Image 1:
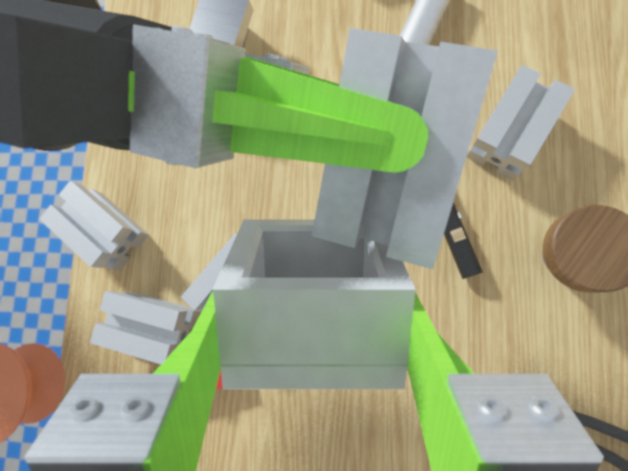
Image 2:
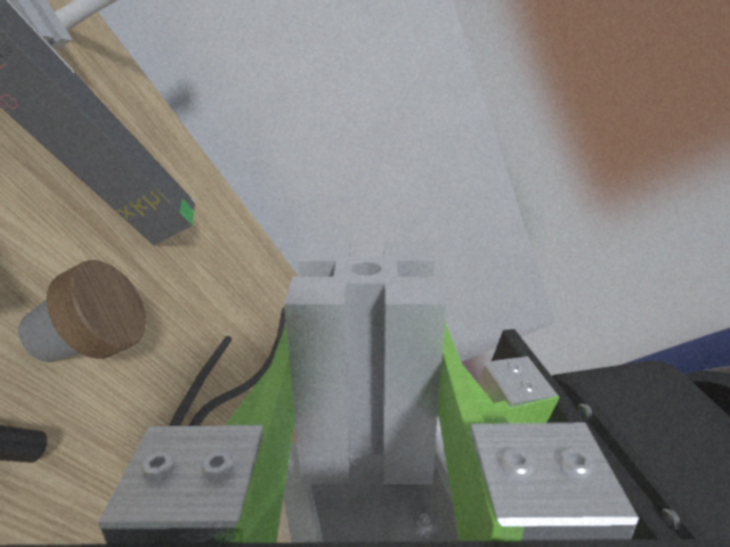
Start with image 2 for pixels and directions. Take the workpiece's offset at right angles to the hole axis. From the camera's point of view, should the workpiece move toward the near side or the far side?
Toward the near side.
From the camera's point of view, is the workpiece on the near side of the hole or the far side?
The far side.
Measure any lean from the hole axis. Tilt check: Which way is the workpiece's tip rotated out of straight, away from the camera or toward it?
The tip is rotated 8° toward the camera.
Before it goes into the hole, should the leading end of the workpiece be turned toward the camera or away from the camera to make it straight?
away
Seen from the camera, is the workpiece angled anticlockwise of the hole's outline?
No
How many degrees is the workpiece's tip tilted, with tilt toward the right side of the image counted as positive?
7°
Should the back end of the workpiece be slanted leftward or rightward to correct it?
It should be slanted rightward.
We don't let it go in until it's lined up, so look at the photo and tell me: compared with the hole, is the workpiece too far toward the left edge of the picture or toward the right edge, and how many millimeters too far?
Toward the left edge, 7.9 mm
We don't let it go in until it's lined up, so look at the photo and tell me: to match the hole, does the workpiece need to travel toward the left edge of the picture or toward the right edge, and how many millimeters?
Toward the right edge, 7.9 mm
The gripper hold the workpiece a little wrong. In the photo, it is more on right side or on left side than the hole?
Left side
